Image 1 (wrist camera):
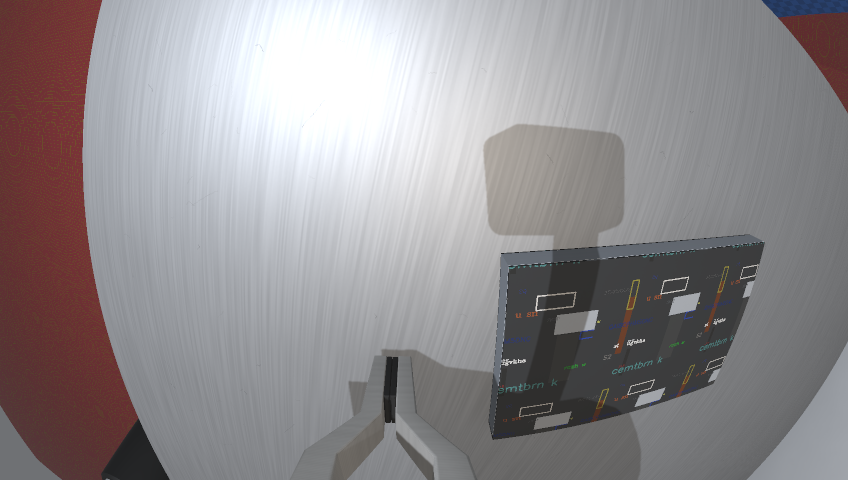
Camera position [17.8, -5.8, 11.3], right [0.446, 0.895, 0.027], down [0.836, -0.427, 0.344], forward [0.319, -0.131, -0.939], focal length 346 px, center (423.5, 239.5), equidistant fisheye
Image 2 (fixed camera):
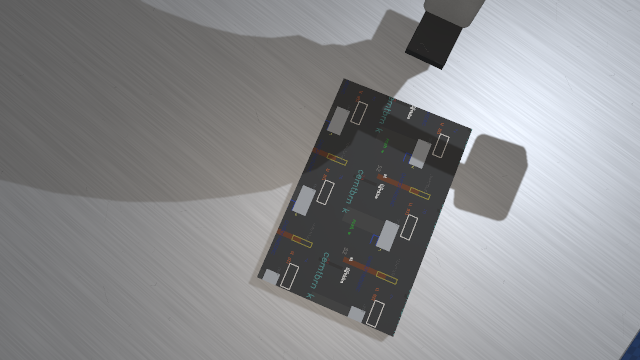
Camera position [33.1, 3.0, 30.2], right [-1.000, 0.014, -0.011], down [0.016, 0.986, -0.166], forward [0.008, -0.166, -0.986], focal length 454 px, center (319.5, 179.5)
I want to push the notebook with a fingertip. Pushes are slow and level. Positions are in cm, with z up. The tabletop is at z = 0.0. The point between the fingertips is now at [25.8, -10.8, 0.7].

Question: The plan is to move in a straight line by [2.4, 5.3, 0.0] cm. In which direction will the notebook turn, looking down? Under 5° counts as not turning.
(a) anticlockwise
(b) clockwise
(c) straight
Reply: c

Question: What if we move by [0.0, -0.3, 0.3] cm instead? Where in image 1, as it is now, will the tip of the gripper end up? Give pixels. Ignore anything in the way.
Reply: [386, 376]
